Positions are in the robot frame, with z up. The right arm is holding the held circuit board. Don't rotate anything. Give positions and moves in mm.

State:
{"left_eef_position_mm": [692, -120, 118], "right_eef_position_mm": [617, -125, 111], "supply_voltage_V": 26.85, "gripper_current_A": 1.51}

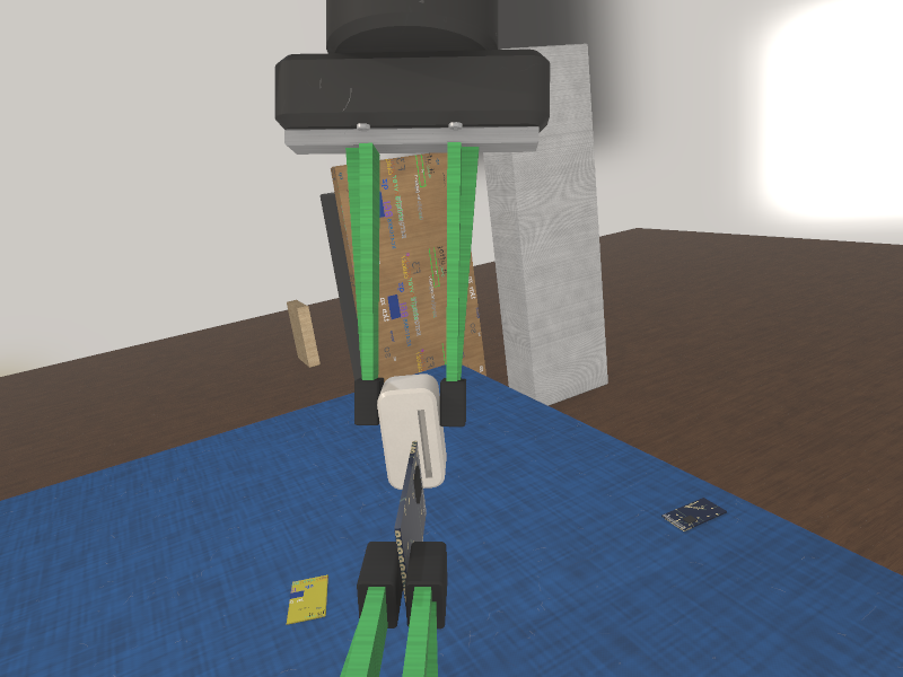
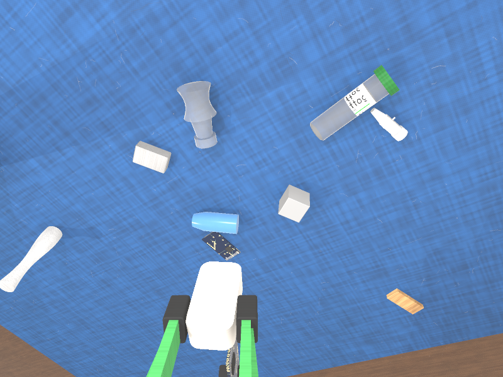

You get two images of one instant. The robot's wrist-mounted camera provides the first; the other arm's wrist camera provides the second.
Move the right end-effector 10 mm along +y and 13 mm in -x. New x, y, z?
[604, -115, 111]
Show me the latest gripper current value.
1.51 A
